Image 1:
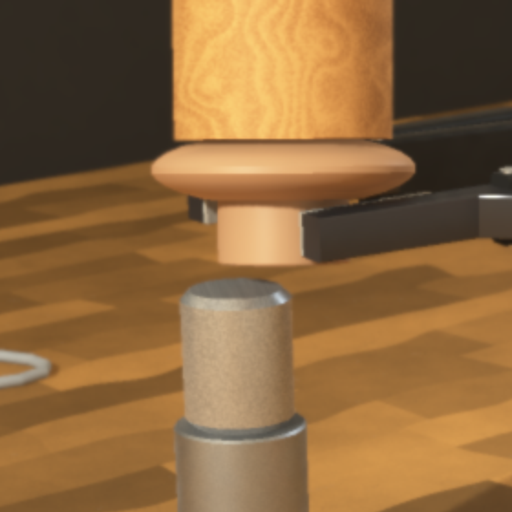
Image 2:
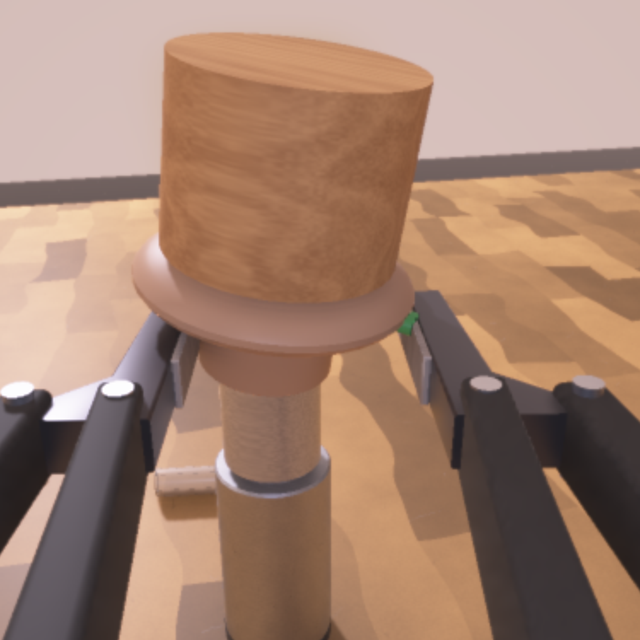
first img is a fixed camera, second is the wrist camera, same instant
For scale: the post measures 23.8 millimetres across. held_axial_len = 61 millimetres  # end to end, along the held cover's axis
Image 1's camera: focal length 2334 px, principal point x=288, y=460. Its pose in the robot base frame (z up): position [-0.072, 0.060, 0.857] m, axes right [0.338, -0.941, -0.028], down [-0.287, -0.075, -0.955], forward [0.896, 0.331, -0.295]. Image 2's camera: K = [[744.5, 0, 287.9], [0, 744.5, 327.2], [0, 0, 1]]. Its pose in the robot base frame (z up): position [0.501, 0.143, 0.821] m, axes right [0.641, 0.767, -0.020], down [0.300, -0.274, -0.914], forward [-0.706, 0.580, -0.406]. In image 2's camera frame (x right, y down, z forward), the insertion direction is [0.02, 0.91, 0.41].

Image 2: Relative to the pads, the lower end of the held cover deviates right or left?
left

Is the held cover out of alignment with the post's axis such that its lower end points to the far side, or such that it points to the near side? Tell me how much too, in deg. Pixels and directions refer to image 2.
6.3 degrees to the far side

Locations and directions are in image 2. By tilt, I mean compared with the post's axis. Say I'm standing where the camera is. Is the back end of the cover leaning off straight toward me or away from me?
Toward

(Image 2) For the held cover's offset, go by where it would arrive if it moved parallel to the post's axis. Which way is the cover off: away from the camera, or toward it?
toward

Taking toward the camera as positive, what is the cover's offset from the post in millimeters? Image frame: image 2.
11.7 mm

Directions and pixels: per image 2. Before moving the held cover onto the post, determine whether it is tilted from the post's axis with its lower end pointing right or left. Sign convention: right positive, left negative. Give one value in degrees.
-7.5

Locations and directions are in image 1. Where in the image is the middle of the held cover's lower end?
x=283, y=262

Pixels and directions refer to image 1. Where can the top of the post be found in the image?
x=235, y=288

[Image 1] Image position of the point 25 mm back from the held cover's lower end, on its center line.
x=283, y=144

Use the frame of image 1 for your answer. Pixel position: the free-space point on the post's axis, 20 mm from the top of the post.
x=232, y=195

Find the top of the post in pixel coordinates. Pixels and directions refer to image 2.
x=269, y=352

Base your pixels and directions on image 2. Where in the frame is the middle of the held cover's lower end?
x=265, y=358

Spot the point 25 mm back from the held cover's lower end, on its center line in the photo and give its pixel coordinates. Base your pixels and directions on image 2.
x=277, y=251

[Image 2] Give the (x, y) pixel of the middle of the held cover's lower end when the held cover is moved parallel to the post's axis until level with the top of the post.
x=265, y=375

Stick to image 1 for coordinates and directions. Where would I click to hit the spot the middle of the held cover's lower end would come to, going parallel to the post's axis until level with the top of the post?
x=284, y=281

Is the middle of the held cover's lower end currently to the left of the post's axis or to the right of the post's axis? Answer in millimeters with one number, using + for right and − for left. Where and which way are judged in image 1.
10.5

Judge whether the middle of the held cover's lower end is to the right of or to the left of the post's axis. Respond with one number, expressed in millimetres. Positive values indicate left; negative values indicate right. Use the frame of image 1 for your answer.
-10.5

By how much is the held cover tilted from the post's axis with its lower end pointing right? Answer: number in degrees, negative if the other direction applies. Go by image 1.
-1.4
